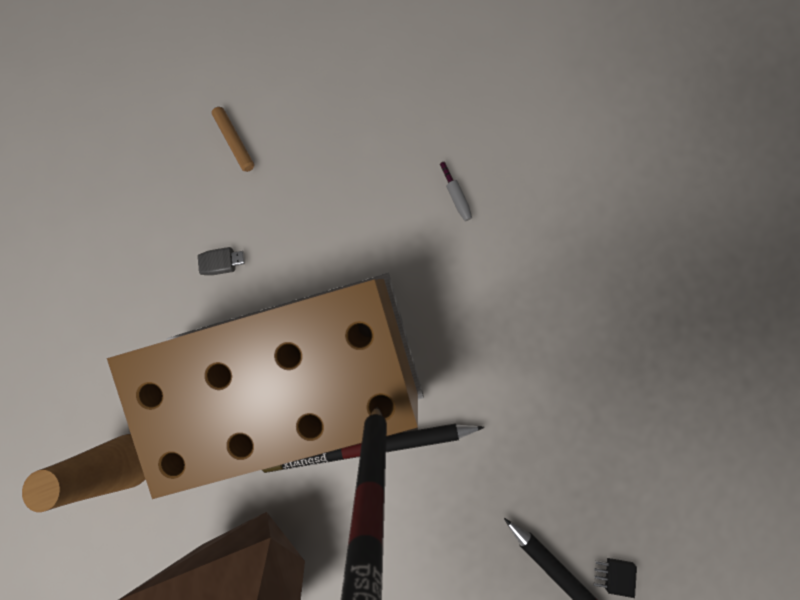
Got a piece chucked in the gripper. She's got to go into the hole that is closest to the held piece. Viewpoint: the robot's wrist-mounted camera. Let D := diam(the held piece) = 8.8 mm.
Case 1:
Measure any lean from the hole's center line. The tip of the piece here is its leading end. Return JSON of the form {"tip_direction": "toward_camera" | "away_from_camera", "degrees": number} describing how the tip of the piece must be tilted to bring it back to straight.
{"tip_direction": "away_from_camera", "degrees": 8}
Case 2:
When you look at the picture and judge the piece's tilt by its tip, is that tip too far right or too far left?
The tip is too far left.
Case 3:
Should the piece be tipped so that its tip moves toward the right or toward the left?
Its tip should move toward the right.
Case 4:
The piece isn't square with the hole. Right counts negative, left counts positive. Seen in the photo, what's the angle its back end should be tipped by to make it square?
6°
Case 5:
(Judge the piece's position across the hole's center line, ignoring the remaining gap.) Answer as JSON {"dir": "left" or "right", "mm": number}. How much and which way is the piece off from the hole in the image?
{"dir": "left", "mm": 1.6}
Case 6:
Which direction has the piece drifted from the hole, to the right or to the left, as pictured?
It has drifted to the left.
